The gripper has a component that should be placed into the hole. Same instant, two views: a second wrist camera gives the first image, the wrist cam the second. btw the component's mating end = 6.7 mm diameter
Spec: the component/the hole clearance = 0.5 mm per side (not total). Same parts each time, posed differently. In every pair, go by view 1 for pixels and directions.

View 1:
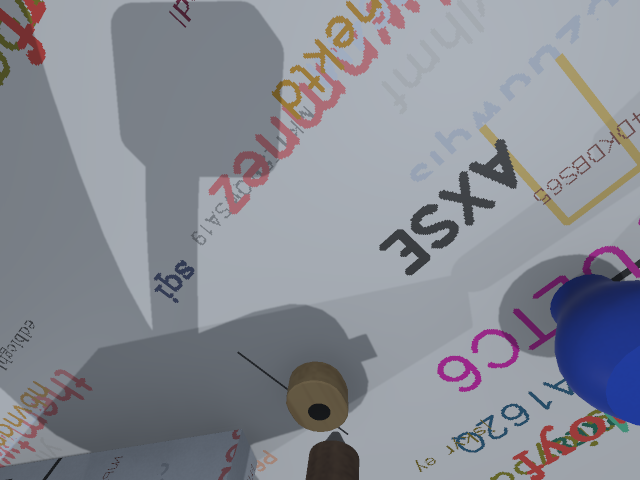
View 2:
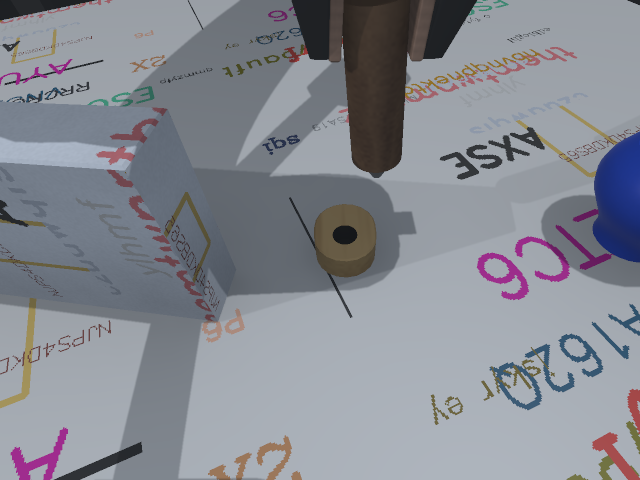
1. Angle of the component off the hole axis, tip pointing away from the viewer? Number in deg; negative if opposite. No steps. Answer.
-2
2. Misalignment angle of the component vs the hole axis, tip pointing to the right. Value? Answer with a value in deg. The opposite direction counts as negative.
3
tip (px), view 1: (335, 434)
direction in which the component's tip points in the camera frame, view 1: [0.11, -0.40, 0.91]
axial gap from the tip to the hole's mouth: 17.6 mm

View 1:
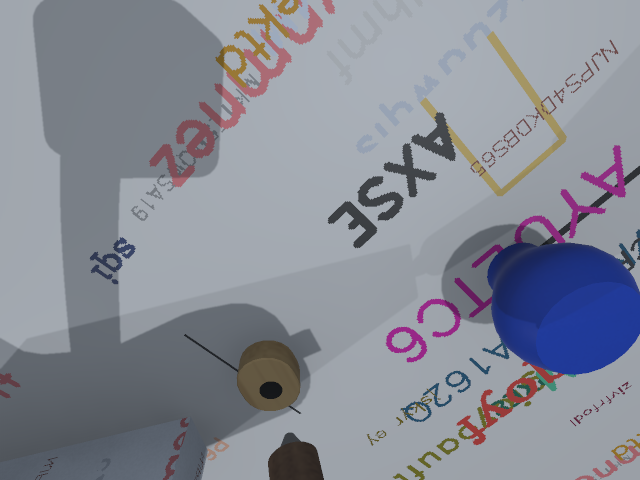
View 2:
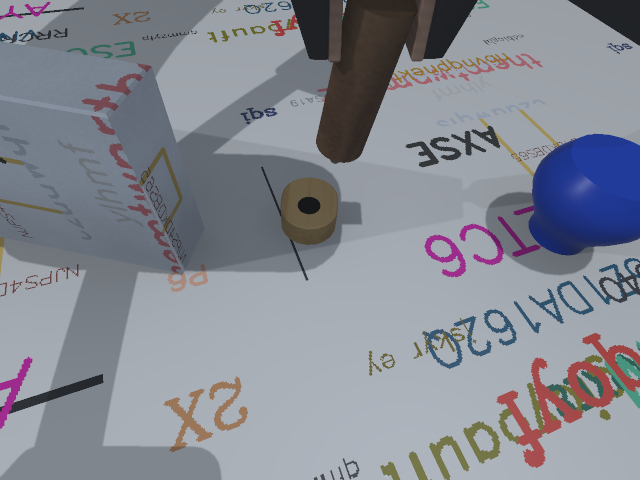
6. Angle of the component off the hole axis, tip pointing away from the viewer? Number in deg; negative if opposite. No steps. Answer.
-3
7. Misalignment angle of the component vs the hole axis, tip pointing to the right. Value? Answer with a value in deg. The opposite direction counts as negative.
-9
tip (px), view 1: (289, 435)
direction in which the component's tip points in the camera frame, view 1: [-0.22, -0.42, 0.88]
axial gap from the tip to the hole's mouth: 20.6 mm

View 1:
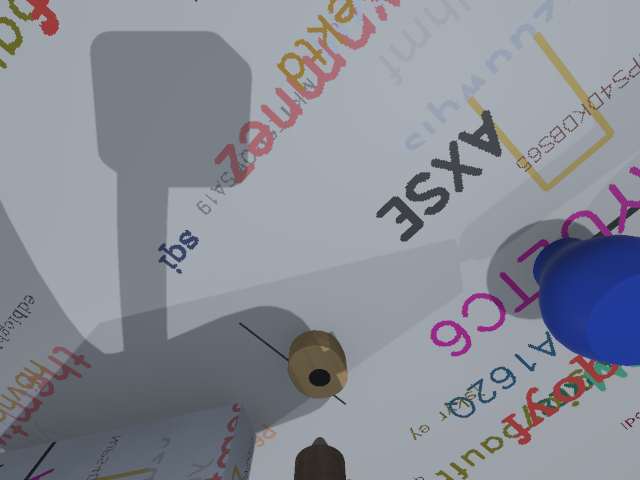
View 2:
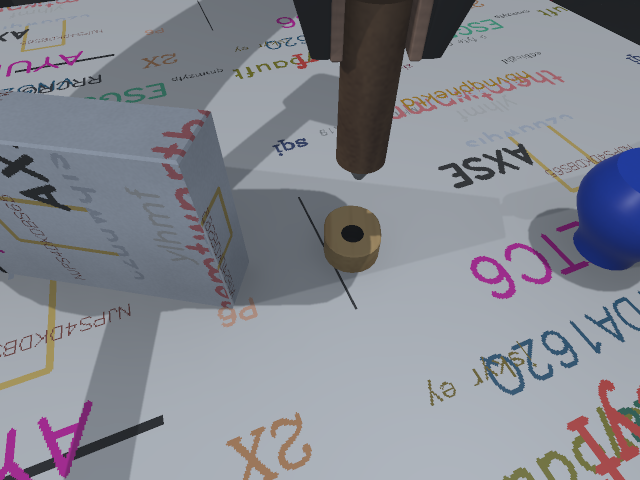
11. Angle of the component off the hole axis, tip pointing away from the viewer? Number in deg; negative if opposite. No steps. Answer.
0
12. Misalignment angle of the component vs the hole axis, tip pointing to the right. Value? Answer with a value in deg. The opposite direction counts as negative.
0
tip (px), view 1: (319, 440)
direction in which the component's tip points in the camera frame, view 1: [0.00, -0.35, 0.94]
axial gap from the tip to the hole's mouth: 25.6 mm

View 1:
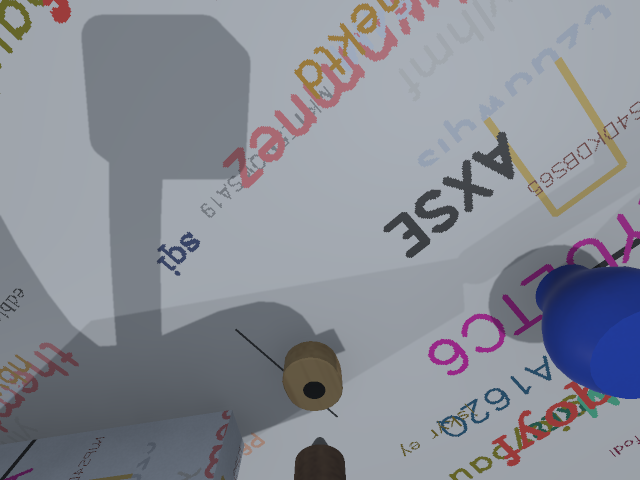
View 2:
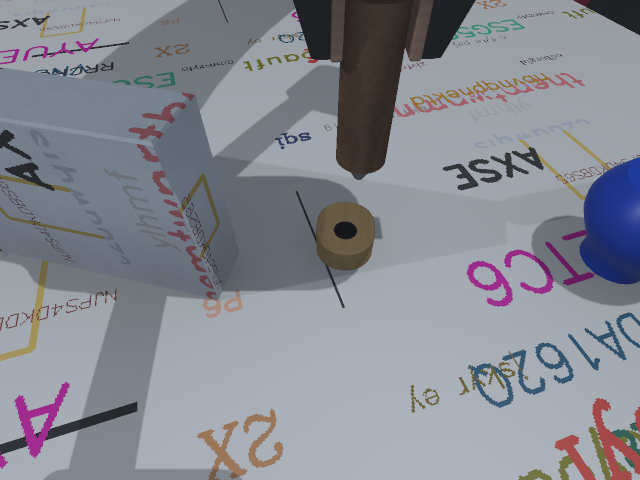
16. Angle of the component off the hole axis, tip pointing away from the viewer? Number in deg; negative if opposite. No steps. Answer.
0
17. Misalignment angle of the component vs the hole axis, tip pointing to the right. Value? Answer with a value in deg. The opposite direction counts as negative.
0
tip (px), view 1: (319, 440)
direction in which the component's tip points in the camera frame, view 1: [0.00, -0.35, 0.94]
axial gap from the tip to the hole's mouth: 22.2 mm

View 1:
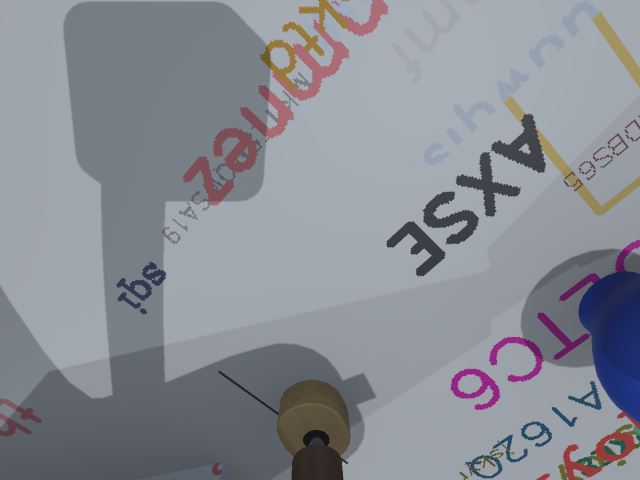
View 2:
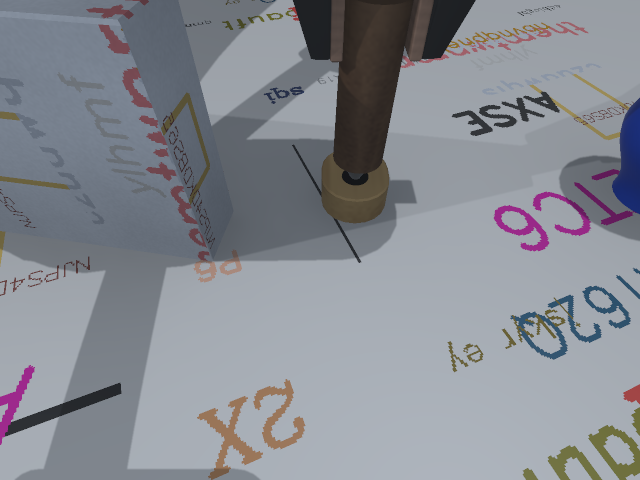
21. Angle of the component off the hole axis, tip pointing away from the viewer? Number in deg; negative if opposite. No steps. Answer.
0
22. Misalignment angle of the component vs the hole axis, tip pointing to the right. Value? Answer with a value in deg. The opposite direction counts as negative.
-1
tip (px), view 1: (316, 441)
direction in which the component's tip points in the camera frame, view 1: [-0.02, -0.35, 0.94]
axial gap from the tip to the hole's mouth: 0.2 mm

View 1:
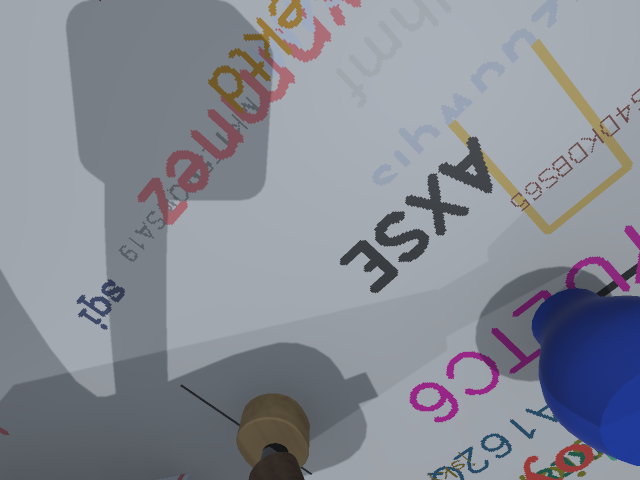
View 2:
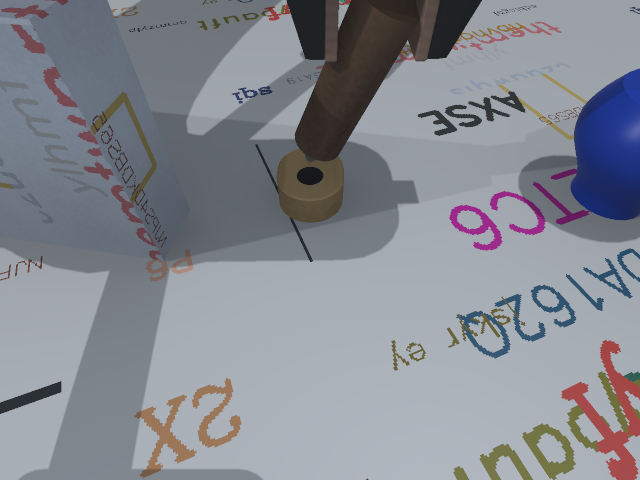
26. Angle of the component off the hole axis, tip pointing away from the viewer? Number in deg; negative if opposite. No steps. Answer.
4
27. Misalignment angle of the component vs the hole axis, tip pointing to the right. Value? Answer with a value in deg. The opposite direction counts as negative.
-22
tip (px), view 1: (267, 451)
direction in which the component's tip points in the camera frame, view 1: [-0.37, -0.31, 0.87]
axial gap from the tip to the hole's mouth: 2.8 mm
